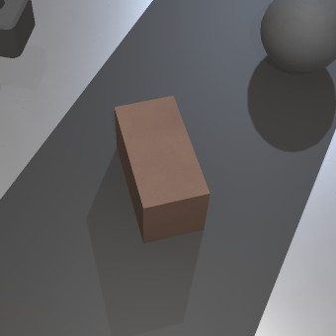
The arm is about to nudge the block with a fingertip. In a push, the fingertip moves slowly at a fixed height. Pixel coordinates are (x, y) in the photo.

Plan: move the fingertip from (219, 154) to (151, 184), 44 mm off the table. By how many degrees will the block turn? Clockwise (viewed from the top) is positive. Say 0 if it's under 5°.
48

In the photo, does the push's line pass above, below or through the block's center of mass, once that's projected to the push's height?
Below it

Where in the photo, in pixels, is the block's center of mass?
(158, 167)

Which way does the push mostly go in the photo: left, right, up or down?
left
